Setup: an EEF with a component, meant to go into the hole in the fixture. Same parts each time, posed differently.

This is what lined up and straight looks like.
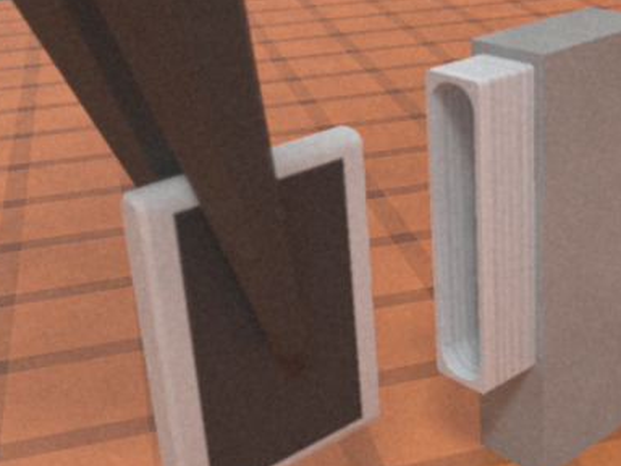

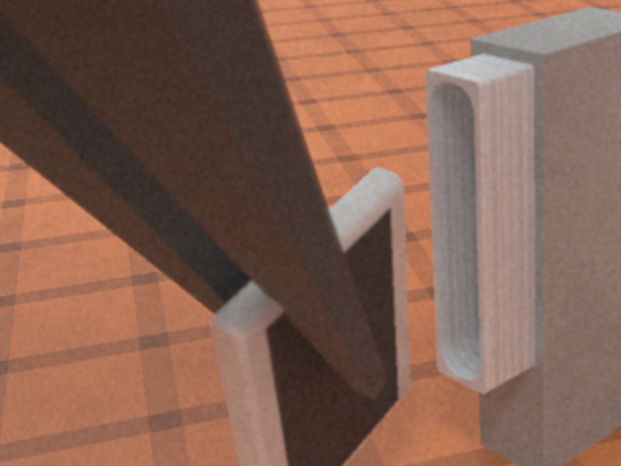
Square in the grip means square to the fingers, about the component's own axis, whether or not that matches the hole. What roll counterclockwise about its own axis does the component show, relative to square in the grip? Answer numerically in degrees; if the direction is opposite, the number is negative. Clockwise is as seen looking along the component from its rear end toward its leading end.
-14
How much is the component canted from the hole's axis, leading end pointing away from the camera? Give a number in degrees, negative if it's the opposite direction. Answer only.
1
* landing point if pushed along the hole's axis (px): (457, 259)

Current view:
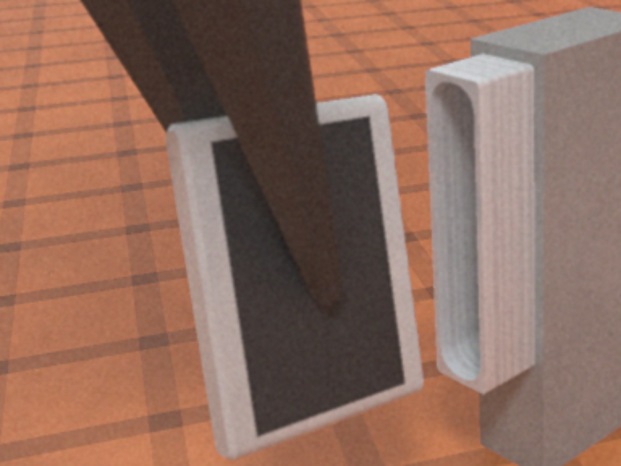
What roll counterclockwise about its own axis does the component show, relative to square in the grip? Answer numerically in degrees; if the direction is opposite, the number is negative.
14
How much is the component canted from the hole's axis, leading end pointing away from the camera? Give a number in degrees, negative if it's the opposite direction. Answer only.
-1
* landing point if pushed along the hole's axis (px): (436, 229)

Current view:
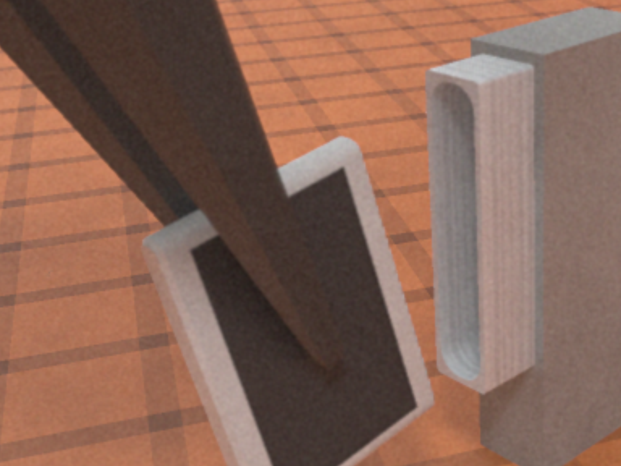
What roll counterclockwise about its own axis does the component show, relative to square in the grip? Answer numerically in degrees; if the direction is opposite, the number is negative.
8
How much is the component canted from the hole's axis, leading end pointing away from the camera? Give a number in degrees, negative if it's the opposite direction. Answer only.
-5
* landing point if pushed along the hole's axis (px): (447, 251)

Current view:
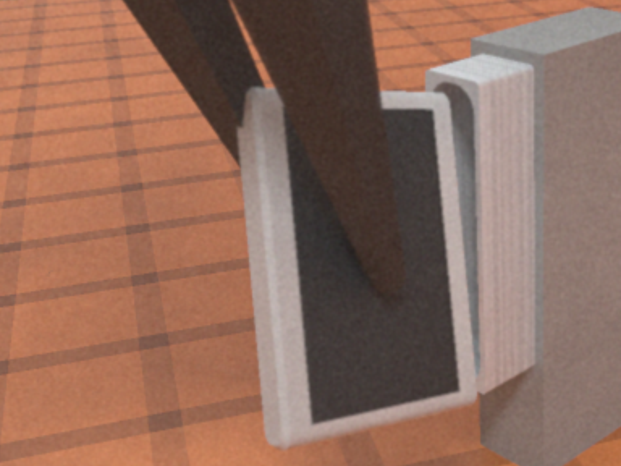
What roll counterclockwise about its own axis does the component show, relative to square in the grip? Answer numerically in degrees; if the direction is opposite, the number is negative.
20
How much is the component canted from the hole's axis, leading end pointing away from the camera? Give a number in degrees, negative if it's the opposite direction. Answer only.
4
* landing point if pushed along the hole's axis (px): (480, 237)

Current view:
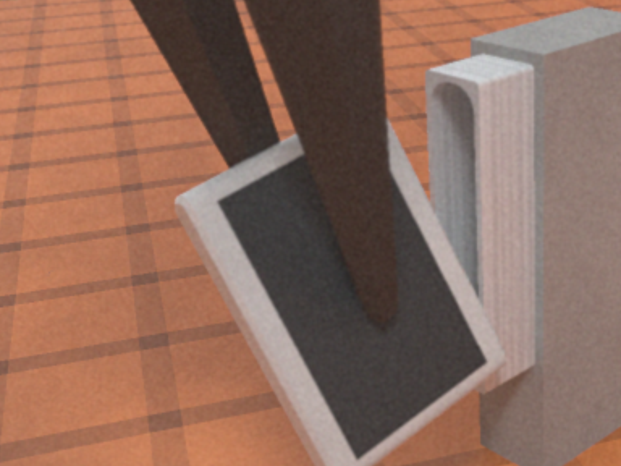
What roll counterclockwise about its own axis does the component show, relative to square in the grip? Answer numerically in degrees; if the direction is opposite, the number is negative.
25
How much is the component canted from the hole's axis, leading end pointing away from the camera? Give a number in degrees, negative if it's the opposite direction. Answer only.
-8
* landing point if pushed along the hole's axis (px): (456, 225)

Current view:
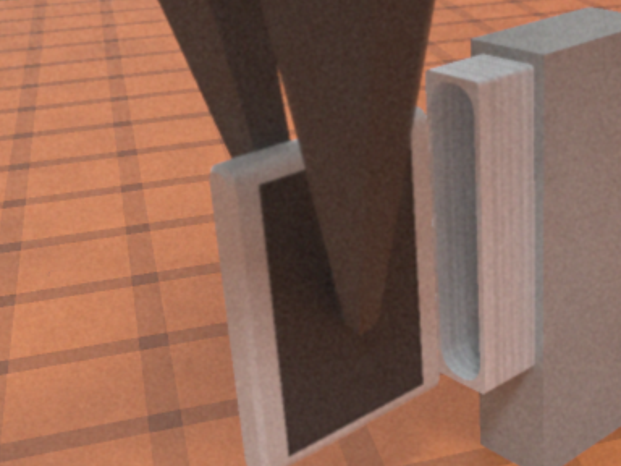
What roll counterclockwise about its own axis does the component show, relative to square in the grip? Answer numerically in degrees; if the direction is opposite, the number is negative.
15
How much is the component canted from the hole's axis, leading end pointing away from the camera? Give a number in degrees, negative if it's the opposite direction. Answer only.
0
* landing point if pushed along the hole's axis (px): (456, 237)

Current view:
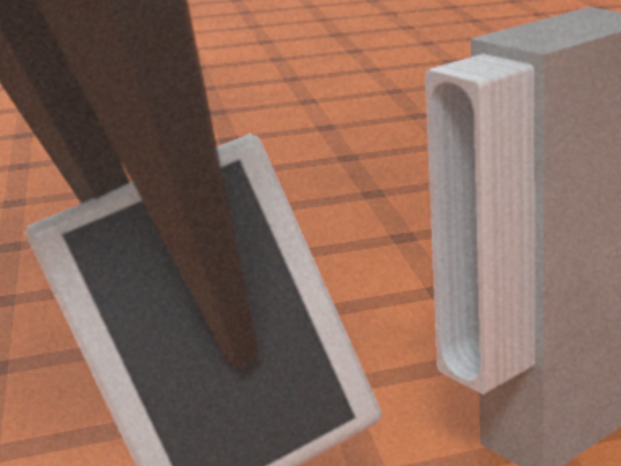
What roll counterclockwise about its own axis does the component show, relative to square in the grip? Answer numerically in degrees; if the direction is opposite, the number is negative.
29
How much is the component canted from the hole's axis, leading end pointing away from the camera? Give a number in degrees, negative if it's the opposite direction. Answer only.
-19
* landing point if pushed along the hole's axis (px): (428, 232)
